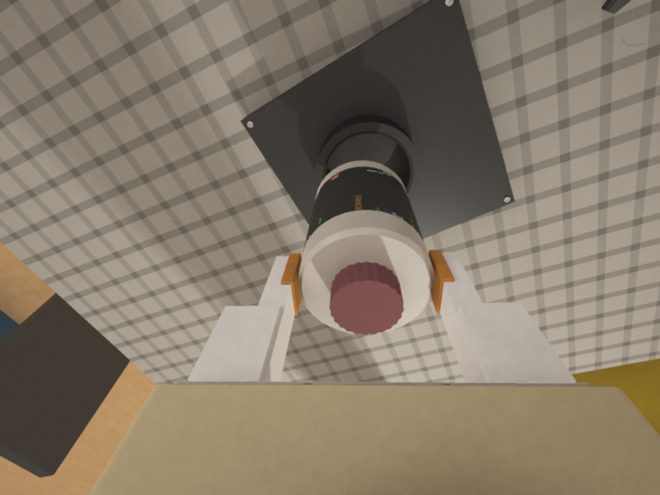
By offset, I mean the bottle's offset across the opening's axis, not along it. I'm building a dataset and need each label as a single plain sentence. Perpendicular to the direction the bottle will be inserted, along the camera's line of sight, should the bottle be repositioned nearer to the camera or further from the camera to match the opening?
It should be repositioned nearer to the camera.

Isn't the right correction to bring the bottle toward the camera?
Yes

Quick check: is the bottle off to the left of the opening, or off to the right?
It's off to the left.
